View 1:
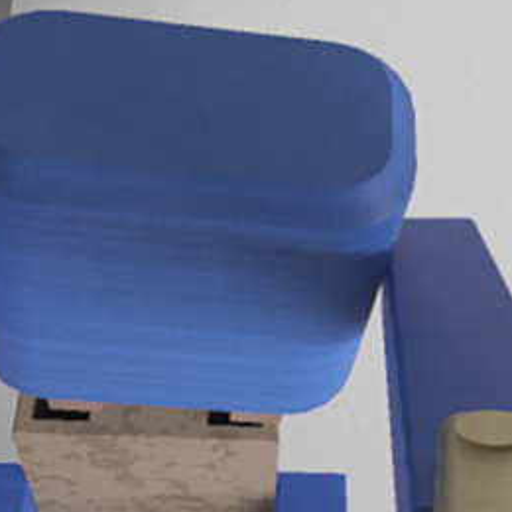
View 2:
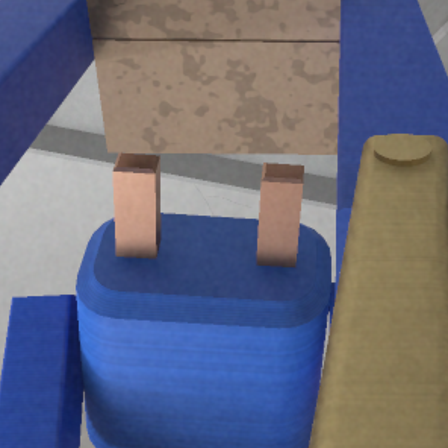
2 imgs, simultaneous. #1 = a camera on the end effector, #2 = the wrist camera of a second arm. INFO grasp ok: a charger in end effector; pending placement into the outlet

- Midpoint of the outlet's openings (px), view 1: (150, 405)
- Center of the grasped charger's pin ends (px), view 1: (167, 403)
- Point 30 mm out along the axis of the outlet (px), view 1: (134, 287)
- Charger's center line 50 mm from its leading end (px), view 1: (187, 159)
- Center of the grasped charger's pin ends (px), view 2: (210, 165)
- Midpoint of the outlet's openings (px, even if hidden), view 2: (227, 135)
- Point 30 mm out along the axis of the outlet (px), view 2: (236, 279)
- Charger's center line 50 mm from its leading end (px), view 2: (205, 381)
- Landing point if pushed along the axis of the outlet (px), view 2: (208, 142)
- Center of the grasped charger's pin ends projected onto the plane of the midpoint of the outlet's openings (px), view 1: (169, 418)
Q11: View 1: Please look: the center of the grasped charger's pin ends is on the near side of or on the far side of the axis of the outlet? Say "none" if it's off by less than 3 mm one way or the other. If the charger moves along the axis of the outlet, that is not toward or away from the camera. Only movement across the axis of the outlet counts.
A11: none
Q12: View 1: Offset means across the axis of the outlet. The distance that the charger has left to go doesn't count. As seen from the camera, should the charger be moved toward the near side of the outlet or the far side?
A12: far
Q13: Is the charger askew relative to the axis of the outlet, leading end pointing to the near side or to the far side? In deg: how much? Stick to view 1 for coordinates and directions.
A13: 0°
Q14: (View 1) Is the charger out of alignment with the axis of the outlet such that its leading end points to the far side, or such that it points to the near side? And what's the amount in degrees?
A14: 0°
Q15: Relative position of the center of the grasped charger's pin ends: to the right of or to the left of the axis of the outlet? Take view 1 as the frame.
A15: Right
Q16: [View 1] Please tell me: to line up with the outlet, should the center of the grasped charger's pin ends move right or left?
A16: Left
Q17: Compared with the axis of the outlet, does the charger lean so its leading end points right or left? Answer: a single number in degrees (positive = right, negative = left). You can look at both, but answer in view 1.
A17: -5
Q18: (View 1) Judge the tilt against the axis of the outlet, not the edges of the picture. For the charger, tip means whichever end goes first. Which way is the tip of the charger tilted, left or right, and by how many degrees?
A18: Left, 5 degrees
